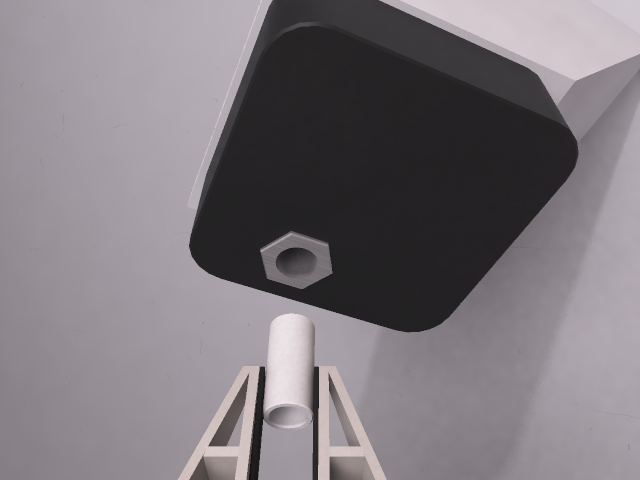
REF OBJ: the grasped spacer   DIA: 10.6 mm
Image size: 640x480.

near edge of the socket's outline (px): (297, 247)

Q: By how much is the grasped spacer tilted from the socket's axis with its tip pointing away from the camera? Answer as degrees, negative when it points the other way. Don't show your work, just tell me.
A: 0.0
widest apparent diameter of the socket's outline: 42 px
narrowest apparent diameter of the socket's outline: 31 px
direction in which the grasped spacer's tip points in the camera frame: [0.00, -0.66, 0.75]

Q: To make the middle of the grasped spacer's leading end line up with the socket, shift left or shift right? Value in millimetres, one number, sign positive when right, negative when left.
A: 0.3

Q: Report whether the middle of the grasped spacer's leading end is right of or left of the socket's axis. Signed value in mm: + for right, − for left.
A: -0.3
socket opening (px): (296, 263)
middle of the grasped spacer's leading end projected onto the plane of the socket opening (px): (296, 248)

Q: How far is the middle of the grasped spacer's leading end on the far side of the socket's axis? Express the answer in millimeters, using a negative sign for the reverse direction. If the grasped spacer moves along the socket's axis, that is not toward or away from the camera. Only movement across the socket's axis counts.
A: -5.5
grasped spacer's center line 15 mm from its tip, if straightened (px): (289, 381)
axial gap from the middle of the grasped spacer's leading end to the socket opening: 28.2 mm
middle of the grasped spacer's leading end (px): (292, 328)
